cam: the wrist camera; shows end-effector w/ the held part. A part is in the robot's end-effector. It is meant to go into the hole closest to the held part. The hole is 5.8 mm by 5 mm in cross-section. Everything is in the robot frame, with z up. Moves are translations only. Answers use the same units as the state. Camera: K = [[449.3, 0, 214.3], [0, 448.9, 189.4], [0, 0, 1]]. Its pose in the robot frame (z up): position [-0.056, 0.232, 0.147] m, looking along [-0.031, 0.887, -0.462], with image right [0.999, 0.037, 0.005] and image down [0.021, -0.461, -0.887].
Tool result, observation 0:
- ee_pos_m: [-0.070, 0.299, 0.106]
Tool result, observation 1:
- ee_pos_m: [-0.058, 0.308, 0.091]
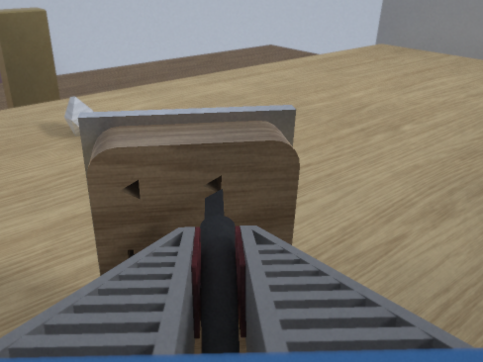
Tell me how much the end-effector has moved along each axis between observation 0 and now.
[0.012, 0.009, -0.015]
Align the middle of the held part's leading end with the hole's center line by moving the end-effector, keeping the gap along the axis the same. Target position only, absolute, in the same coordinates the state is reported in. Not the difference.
[-0.057, 0.308, 0.090]
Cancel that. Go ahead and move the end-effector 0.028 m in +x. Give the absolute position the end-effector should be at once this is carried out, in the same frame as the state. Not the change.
[-0.030, 0.308, 0.091]
